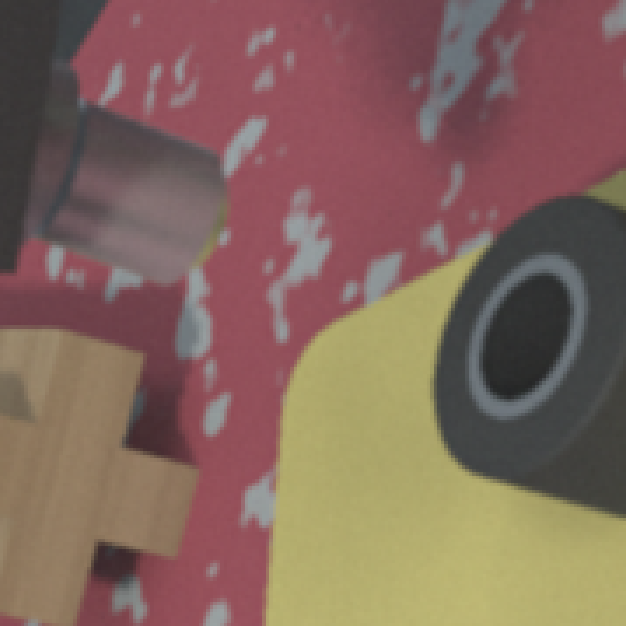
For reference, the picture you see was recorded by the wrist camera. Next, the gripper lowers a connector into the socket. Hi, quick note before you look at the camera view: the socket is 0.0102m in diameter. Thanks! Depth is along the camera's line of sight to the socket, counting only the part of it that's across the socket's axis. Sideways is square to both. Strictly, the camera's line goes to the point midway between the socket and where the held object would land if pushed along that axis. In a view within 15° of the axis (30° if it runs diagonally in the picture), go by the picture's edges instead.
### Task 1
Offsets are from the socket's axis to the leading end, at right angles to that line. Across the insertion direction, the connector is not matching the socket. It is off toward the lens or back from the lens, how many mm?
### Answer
Back from the lens, 3.5 mm.

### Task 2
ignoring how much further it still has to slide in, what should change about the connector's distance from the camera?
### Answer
make it closer

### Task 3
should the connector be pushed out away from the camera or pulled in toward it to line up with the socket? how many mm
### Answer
pulled in toward the camera, 3.5 mm
